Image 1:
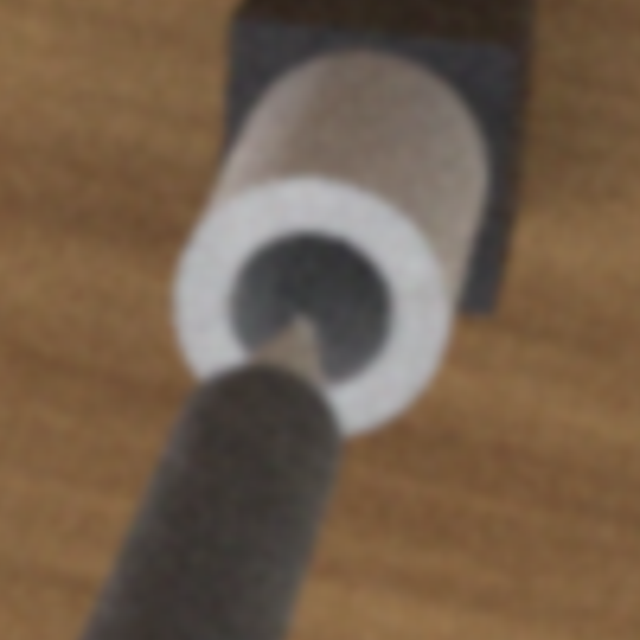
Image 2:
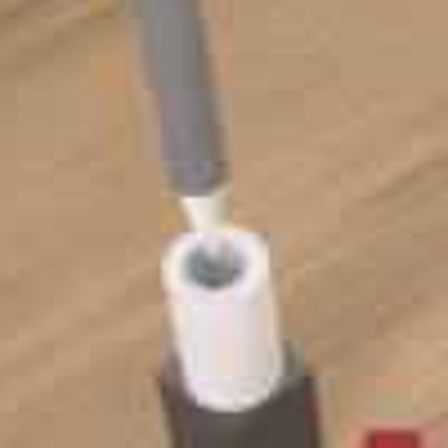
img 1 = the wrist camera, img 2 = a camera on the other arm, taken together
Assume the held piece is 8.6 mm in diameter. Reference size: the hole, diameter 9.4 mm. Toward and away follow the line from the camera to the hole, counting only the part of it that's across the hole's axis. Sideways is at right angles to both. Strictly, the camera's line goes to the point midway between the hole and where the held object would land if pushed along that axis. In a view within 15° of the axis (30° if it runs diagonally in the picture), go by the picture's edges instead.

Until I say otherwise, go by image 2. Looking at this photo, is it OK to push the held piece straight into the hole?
Yes. It's lined up and straight, so push it straight in.
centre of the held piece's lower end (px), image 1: (303, 324)
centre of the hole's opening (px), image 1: (311, 310)
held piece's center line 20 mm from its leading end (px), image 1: (254, 454)
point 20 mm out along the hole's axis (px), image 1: (263, 437)
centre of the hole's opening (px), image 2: (215, 264)
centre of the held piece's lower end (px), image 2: (212, 254)
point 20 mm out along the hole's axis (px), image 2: (199, 177)
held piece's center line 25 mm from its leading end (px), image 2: (192, 141)
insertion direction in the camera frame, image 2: [-0.02, 0.68, 0.73]
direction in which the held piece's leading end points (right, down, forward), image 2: [-0.02, 0.68, 0.73]
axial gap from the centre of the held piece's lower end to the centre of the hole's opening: 2.5 mm
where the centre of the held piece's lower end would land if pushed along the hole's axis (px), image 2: (214, 265)
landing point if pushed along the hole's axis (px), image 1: (309, 309)
